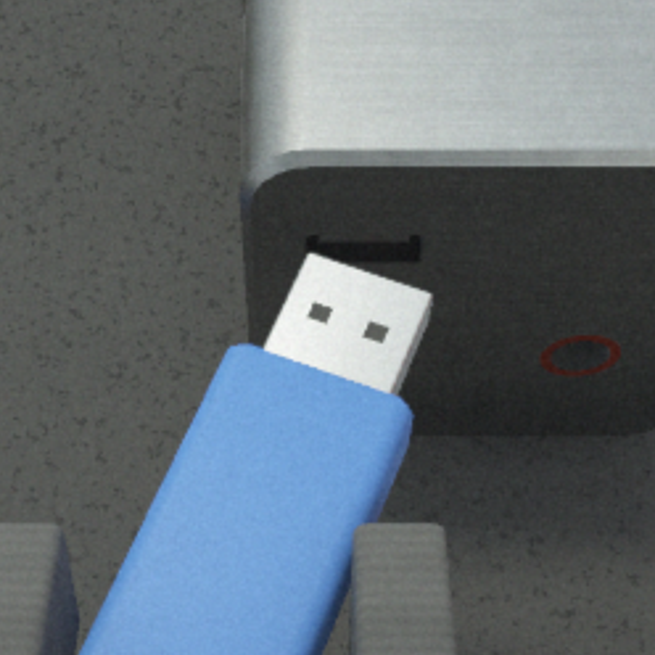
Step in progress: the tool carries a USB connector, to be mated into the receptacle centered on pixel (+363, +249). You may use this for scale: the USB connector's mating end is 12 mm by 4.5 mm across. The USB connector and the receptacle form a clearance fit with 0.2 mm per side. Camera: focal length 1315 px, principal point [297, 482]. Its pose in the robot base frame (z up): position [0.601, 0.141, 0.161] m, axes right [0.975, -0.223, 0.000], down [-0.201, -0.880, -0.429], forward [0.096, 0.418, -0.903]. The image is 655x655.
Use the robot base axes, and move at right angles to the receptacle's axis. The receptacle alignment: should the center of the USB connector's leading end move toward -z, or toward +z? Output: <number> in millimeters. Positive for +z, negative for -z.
-13.9

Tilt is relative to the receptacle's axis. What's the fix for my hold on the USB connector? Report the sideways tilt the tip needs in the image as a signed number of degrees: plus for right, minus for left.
-22°

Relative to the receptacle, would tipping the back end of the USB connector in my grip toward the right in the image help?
Yes

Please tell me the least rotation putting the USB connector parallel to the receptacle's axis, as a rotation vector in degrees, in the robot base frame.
[-1, 0, 22]

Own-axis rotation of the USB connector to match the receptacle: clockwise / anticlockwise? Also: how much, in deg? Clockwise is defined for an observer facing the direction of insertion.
0 degrees

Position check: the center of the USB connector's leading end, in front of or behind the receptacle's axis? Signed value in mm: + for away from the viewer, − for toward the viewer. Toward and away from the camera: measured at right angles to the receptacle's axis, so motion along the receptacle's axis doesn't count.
-13.9

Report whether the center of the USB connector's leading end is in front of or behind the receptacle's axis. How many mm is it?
In front, 13.9 mm

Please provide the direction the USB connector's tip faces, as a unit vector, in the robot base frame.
[0.57, 0.82, 0.02]

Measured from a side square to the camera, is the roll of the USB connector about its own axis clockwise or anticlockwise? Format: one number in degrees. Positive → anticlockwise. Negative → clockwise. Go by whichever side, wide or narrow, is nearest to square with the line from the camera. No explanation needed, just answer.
11
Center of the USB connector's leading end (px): [369, 285]
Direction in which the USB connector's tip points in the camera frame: [0.37, -0.85, 0.38]
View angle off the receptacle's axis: 55 degrees
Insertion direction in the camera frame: [0.00, -0.90, 0.43]
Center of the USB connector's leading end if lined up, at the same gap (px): [366, 363]
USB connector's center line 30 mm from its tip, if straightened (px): [378, 594]
